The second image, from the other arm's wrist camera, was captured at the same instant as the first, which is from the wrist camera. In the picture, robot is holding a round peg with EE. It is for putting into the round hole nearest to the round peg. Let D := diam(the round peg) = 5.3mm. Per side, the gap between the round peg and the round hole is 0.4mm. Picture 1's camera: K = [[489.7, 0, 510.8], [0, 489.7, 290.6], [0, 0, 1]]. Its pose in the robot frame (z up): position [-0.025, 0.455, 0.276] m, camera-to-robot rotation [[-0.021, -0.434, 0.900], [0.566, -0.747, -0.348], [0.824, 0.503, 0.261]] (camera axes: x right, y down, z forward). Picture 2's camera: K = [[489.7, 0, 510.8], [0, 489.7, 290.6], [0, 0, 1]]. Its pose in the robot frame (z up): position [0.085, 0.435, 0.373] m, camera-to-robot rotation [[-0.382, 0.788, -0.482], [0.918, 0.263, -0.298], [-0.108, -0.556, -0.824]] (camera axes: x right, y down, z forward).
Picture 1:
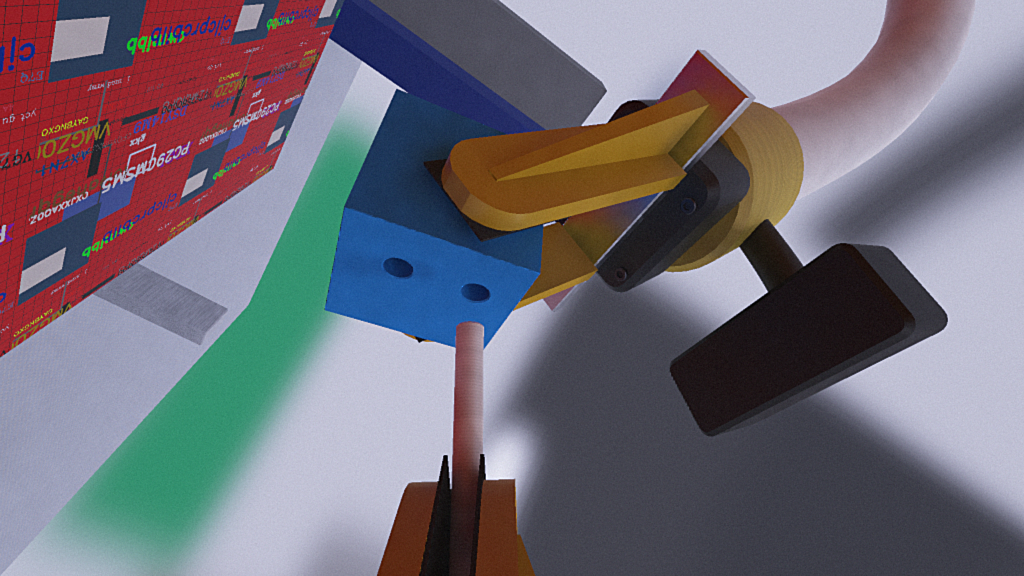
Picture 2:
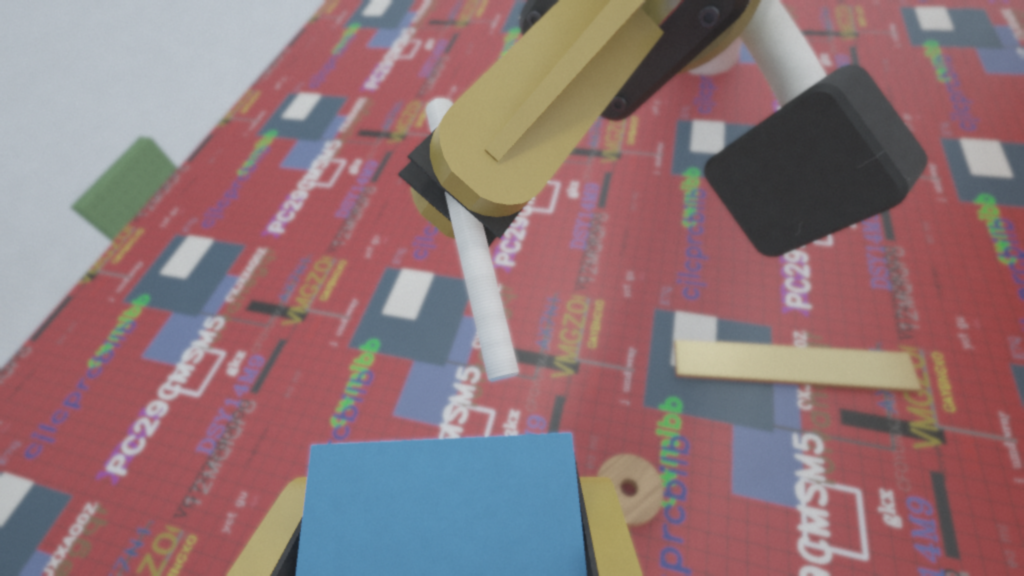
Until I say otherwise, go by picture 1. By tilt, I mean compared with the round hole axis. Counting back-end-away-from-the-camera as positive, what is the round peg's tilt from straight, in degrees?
13.8 degrees
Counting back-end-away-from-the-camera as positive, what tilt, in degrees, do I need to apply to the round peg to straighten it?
-13.8 degrees
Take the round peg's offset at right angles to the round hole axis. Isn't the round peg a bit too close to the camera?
Yes
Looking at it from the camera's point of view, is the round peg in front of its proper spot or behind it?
front
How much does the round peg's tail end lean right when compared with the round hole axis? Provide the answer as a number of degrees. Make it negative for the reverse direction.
+8.0
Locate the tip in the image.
(469, 325)
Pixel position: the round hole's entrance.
(474, 293)
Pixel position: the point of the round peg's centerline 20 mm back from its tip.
(468, 432)
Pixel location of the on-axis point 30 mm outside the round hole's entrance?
(452, 428)
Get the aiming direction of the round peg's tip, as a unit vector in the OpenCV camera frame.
[-0.02, -0.91, 0.40]
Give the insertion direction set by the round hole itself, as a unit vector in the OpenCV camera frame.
[0.09, -0.78, 0.62]
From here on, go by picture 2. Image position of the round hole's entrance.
(483, 446)
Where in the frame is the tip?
(504, 378)
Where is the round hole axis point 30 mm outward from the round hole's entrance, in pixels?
(478, 274)
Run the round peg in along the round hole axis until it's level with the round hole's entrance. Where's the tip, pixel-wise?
(507, 445)
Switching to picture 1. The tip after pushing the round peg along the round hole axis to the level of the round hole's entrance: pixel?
(477, 282)
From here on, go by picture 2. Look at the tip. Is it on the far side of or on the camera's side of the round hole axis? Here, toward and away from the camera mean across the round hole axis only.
far side
